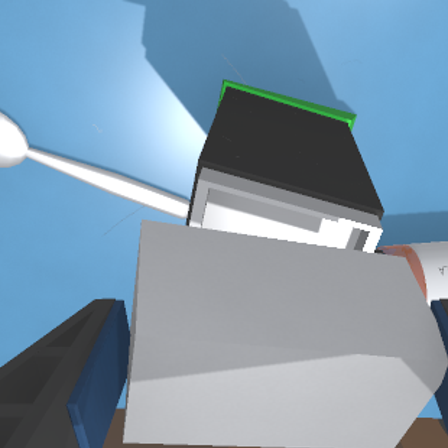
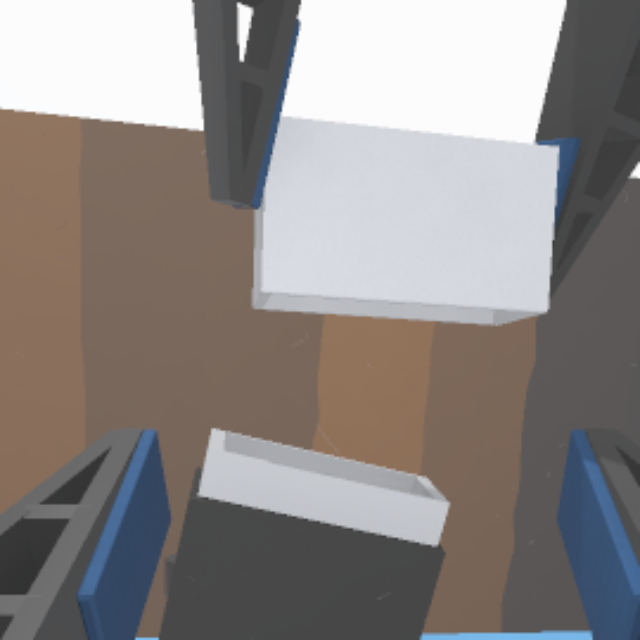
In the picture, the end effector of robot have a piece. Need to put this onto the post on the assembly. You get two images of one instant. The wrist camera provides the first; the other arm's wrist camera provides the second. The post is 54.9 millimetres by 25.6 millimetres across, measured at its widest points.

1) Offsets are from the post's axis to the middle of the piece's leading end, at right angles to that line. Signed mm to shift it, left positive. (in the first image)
-4 mm
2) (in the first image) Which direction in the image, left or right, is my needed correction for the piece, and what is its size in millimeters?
Right, 4 mm
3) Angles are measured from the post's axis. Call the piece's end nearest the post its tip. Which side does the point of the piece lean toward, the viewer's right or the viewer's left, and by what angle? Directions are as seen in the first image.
The viewer's left, 8°
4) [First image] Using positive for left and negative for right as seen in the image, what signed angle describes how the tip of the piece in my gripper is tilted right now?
8°
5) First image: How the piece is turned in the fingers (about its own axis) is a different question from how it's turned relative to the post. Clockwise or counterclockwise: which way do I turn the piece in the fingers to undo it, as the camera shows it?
counterclockwise
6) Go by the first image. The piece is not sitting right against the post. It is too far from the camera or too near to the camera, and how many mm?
Too near to the camera, by 6 mm.
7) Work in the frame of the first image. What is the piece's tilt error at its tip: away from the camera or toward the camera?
The tip is off by 11° toward the camera.
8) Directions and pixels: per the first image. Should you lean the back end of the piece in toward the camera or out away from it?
toward
